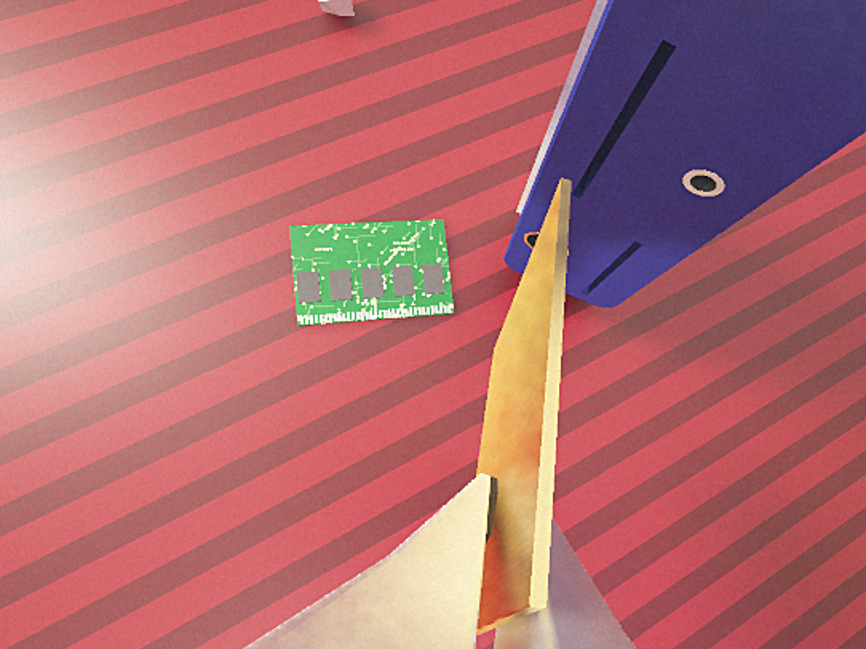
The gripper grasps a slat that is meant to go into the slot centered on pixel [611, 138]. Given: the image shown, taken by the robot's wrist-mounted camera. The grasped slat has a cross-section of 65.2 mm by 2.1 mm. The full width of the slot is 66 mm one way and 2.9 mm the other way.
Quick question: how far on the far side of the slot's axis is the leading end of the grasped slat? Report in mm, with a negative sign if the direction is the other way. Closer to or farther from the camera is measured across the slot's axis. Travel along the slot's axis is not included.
+8.5
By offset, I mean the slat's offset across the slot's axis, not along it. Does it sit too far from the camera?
Yes.
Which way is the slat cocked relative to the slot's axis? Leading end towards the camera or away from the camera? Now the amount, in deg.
away, 22.5 deg
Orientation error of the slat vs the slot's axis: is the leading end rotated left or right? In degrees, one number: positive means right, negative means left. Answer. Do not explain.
-12.0
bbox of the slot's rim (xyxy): [571, 39, 676, 199]
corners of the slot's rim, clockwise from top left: x=662, y=39, x=676, y=46, x=580, y=199, x=571, y=195
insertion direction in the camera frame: [0.34, -0.92, 0.19]
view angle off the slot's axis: 54.8 deg
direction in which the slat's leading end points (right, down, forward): [0.07, -0.85, 0.53]
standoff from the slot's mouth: 39.8 mm
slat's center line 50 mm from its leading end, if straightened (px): x=449, y=474
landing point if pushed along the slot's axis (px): x=577, y=146
